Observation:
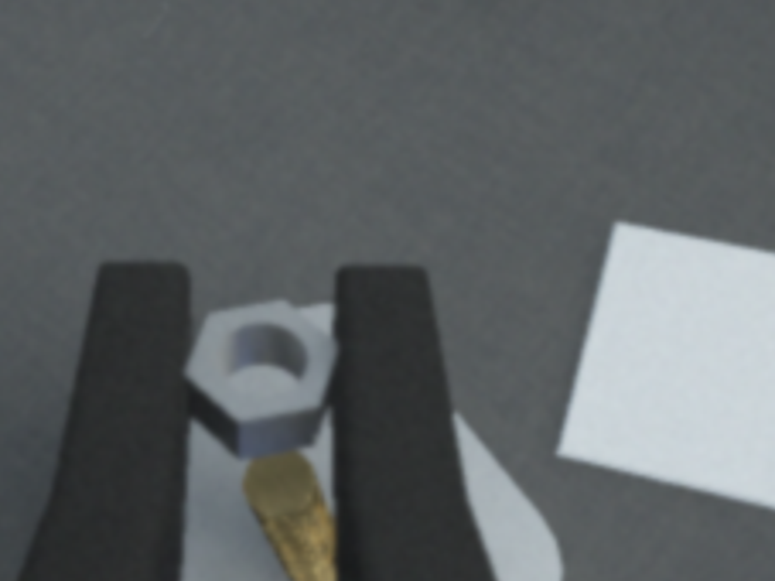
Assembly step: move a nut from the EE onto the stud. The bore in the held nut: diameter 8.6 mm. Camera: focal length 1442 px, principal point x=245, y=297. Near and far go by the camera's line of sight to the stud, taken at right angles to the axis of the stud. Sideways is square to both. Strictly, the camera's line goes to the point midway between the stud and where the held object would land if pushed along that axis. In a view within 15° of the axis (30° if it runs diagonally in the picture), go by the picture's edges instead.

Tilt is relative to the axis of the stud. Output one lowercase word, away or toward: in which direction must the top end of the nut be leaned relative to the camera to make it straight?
toward
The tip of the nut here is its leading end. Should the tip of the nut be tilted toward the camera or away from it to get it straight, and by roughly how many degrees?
Away from the camera, 9°
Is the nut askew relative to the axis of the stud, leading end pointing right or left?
Left
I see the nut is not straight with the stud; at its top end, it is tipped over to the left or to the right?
It is tipped to the right.
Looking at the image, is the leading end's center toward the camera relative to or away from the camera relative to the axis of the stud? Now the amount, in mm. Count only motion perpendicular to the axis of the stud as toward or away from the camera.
Away, 2.8 mm
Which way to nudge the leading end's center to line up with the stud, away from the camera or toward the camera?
Toward
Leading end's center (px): x=261, y=401
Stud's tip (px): x=278, y=480
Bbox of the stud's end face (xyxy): [242, 445, 314, 515]
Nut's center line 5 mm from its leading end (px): x=262, y=370
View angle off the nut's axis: 35°
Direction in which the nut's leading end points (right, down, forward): [0.00, 0.64, 0.77]
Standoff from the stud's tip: 14.4 mm
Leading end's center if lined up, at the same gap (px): x=257, y=432
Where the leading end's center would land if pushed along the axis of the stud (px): x=282, y=451
